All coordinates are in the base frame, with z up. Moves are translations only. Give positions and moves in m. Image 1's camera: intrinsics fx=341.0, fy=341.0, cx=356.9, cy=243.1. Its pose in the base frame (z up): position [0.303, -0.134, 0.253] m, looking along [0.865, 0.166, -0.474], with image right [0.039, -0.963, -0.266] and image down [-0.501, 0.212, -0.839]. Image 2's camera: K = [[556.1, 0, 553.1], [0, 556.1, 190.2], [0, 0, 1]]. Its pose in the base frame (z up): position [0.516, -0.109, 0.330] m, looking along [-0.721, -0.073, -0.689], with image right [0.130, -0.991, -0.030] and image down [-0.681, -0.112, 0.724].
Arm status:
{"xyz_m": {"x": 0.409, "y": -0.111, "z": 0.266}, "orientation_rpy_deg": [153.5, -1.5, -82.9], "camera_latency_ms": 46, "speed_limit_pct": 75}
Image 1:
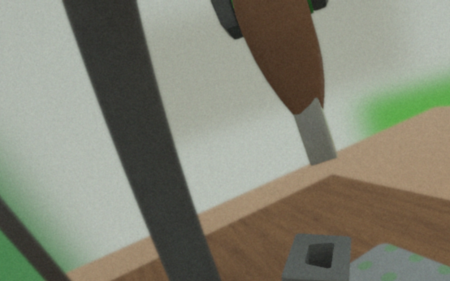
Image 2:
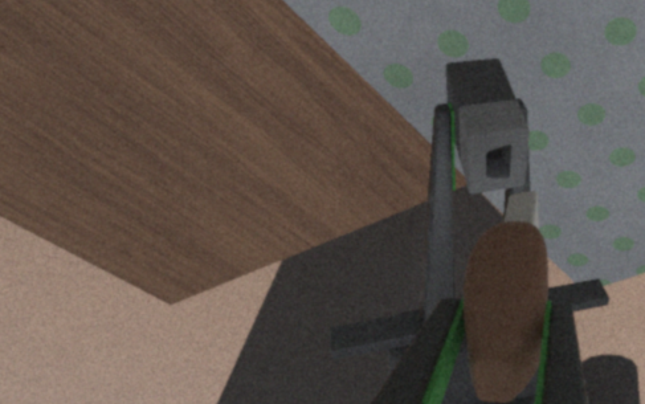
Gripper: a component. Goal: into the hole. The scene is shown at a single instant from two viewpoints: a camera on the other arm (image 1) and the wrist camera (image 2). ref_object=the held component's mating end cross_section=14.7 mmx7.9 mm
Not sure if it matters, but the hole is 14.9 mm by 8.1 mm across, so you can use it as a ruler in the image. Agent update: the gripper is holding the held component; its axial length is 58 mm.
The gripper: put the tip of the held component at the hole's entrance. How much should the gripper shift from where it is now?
{"x": -0.007, "y": 0.009, "z": -0.026}
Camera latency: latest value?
46 ms
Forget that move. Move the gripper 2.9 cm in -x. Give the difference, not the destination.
{"x": -0.029, "y": 0.000, "z": 0.000}
